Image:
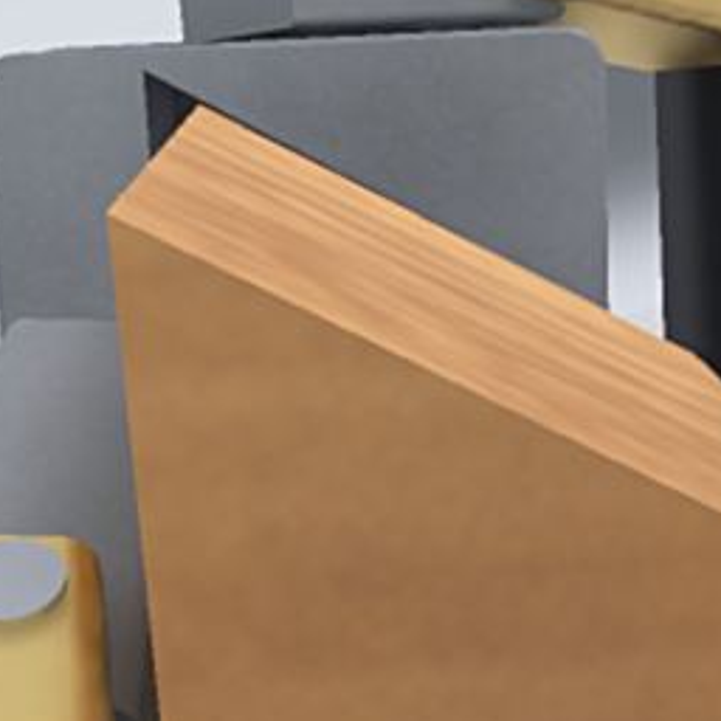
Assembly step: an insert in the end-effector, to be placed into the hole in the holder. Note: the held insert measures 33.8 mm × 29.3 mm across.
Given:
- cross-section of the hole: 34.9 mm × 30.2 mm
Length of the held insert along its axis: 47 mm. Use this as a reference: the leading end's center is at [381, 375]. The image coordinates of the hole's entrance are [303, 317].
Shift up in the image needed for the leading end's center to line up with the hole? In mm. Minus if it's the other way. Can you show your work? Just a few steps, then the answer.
Leading end at [381, 375], hole at [303, 317]
Gap along the axis ≈ 14.6 mm
Pushed straight in, it lands at [379, 348]
Its miss has a component of 31.5 px down in the image
Scale that way ≈ 14.13 px/mm
Offset = 31.5 / 14.13 = 2.2 mm
Final answer: +2.2

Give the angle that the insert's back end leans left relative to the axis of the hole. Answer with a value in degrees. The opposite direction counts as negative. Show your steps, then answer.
Leading end at [381, 375]
30 mm back along its center line: [411, 529]
If it were straight, that would be at [384, 463]
The difference has a component of 26.7 px right
At about 22.6 px/mm, that's 26.7 / 22.6 = 1.2 mm
Its back end leans asin(1.2 / 30) = 2° that way, so its leading end points left
Final answer: -2

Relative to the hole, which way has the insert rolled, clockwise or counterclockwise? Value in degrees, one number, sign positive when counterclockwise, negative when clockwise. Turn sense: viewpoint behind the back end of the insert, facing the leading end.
+1

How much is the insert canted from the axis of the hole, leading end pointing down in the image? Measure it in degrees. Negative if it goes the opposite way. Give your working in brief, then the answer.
Leading end at [381, 375]
30 mm back along its center line: [411, 529]
If it were straight, that would be at [384, 463]
The difference has a component of 67.7 px down in the image
At about 22.13 px/mm, that's 67.7 / 22.13 = 3.1 mm
Its back end leans asin(3.1 / 30) = 6° that way, so its leading end points up in the image
Final answer: -6

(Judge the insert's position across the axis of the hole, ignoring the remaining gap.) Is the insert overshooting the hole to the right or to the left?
right

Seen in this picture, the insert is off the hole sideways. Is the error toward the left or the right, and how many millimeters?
Toward the right, 5.4 mm
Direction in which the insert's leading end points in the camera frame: [-0.04, -0.31, 0.95]
